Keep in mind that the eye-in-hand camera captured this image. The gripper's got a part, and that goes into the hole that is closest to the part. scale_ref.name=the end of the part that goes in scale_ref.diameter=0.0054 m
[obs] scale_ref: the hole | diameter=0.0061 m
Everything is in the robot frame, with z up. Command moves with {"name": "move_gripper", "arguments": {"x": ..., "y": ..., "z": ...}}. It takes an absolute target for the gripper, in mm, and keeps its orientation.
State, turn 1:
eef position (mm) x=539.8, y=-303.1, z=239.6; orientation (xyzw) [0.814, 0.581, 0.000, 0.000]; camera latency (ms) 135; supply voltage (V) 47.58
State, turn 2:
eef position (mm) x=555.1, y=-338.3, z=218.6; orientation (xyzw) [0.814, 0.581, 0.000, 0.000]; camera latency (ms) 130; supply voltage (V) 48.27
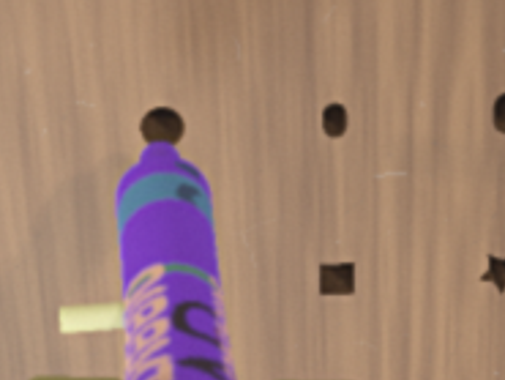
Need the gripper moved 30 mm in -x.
{"name": "move_gripper", "arguments": {"x": 525.1, "y": -338.3, "z": 218.6}}
